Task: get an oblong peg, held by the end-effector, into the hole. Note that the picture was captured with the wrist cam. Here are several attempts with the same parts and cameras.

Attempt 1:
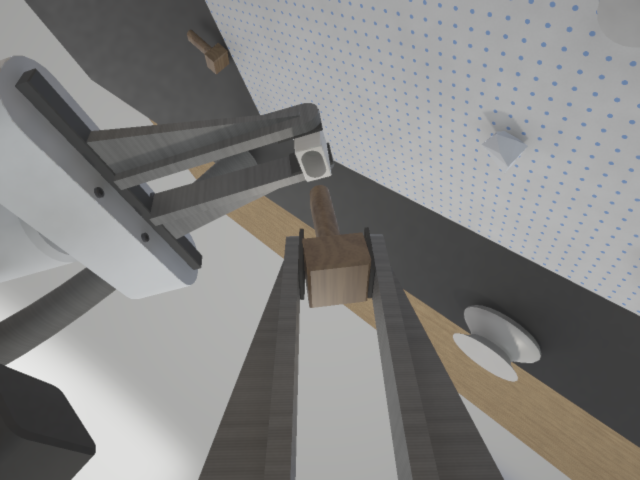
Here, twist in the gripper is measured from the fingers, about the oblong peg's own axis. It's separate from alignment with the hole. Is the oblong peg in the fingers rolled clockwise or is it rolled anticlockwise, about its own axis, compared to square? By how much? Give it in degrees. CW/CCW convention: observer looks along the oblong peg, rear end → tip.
0.5° anticlockwise

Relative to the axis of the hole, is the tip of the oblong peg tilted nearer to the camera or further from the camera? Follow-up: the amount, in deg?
9.0° further

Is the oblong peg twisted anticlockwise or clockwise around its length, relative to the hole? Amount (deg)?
14.7° clockwise

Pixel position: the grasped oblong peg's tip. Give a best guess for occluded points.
[319, 199]

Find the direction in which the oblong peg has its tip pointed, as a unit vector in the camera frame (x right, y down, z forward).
[-0.14, -0.67, 0.73]

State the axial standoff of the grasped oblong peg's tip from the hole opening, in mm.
19

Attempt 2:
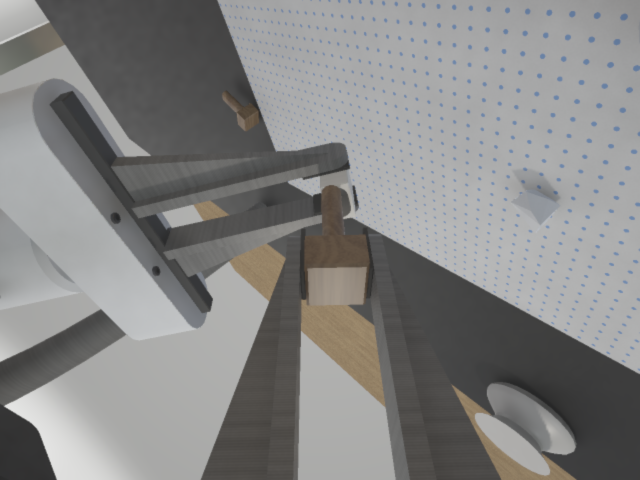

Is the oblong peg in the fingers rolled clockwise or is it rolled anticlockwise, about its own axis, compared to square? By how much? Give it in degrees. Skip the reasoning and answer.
0.0°

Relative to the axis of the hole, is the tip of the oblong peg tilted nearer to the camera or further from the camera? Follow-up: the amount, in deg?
0.0°

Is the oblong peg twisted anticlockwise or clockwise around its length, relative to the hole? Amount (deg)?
13.2° clockwise

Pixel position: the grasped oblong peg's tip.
[331, 199]

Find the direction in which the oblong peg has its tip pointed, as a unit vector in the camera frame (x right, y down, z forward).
[-0.02, -0.67, 0.74]

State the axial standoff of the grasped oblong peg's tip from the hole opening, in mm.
0

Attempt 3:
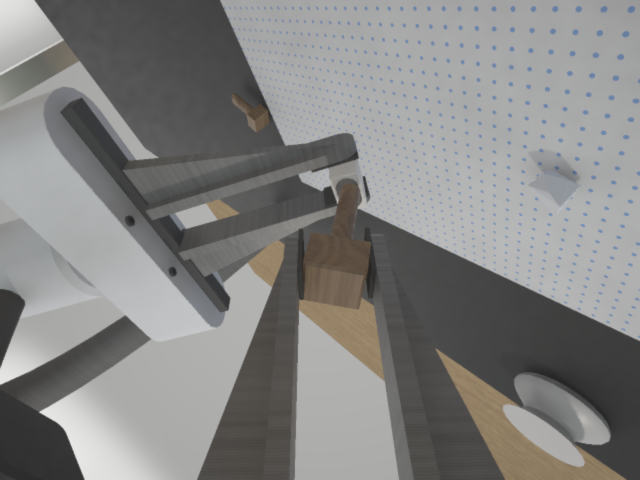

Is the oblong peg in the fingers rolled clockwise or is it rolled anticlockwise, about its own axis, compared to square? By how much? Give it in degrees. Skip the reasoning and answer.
4.2° clockwise

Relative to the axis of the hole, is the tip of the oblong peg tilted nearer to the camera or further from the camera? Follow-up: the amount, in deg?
1.2° nearer

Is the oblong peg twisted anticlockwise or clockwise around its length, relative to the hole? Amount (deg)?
21.5° clockwise

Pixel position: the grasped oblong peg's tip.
[349, 197]

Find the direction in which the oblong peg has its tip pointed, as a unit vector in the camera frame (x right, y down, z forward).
[0.17, -0.70, 0.70]

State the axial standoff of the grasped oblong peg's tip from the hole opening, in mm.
2

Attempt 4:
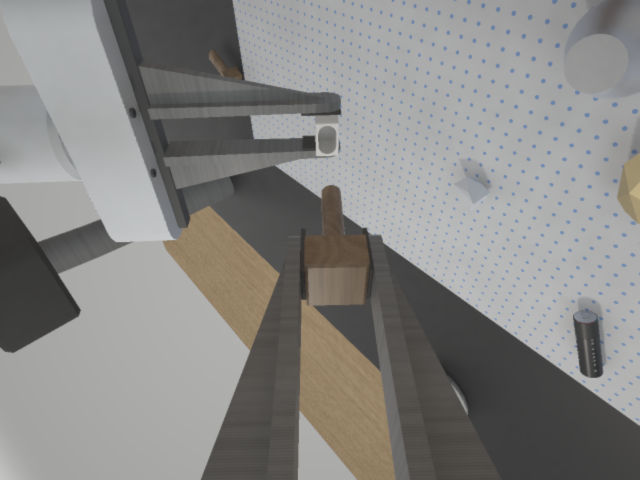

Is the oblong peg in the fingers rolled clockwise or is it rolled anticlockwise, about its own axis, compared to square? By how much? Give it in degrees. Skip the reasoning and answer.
0.0°

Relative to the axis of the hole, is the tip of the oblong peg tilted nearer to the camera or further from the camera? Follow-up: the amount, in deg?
0.0°

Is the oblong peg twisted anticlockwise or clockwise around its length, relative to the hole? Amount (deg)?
0.0°

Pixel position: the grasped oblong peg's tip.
[331, 199]

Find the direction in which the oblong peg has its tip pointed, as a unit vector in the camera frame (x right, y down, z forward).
[-0.02, -0.67, 0.74]

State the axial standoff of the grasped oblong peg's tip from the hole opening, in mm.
51

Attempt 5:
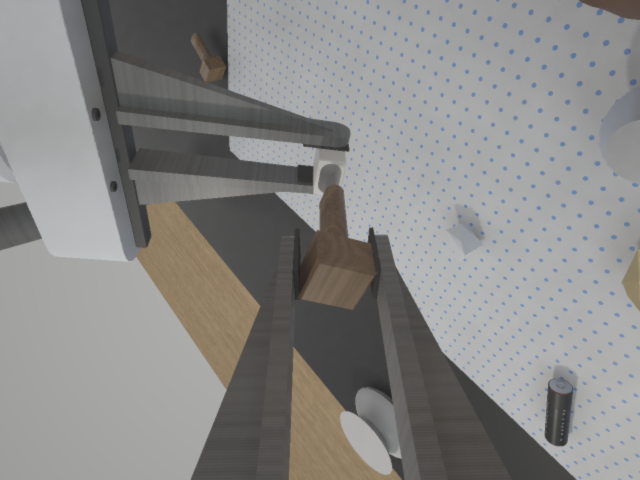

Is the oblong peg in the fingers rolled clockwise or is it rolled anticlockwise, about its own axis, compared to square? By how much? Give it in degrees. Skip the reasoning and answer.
20.0° clockwise

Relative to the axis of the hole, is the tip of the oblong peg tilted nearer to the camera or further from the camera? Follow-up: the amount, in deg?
0.0°

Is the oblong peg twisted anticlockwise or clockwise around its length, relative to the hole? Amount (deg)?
10.5° clockwise

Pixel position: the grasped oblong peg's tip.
[331, 198]

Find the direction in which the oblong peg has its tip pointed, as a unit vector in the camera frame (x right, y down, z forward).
[-0.01, -0.68, 0.73]

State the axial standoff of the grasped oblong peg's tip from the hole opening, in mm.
14

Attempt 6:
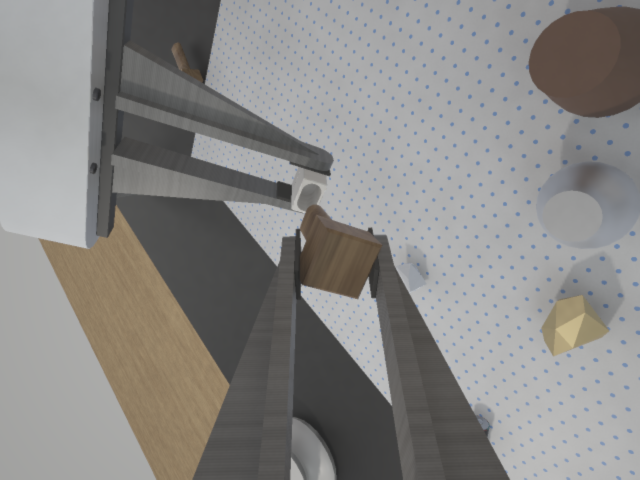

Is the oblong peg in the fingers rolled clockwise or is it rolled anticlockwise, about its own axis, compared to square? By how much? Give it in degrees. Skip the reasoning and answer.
22.8° clockwise

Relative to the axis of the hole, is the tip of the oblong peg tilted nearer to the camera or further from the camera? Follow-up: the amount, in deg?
17.3° further

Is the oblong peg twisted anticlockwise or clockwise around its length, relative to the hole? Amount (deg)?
2.9° clockwise

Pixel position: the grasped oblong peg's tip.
[311, 220]

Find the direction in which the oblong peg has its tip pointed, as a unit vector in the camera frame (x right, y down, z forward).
[-0.23, -0.35, 0.91]

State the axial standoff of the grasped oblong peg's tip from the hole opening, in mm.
21

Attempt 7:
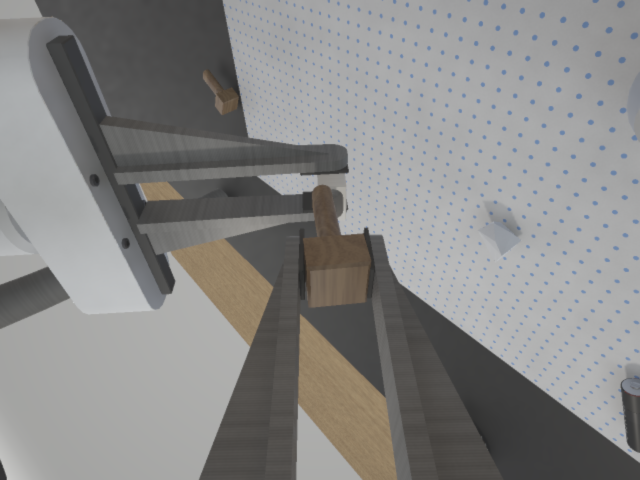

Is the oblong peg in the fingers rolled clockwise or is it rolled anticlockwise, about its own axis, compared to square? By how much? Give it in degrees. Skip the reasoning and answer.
0.0°

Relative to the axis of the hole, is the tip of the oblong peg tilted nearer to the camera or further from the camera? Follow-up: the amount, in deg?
1.0° nearer

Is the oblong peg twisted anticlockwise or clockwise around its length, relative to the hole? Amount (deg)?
1.2° clockwise

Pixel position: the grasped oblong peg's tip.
[321, 199]

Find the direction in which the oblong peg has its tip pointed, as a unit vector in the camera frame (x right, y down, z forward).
[-0.11, -0.68, 0.73]

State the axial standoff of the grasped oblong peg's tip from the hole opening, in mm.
1

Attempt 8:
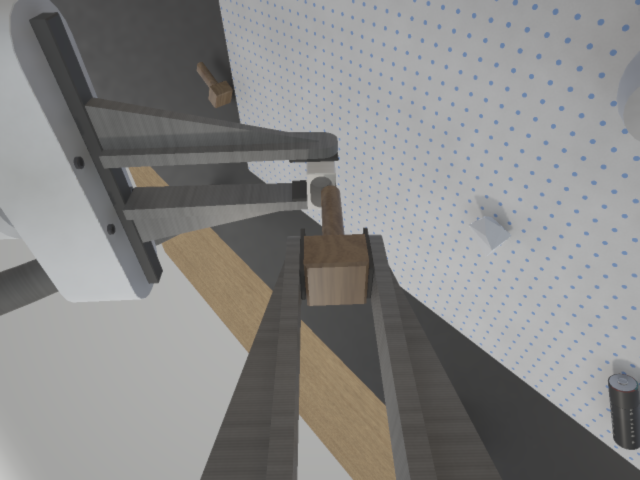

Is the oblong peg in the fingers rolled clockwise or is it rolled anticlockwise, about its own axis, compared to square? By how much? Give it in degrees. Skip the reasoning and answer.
1.3° anticlockwise

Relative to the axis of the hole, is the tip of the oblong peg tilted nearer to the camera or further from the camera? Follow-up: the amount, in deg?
0.5° further

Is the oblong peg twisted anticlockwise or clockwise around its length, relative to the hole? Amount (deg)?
1.2° anticlockwise

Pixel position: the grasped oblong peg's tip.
[330, 199]

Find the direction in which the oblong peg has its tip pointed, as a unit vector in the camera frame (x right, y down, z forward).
[-0.02, -0.67, 0.75]

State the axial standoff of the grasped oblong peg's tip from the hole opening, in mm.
3
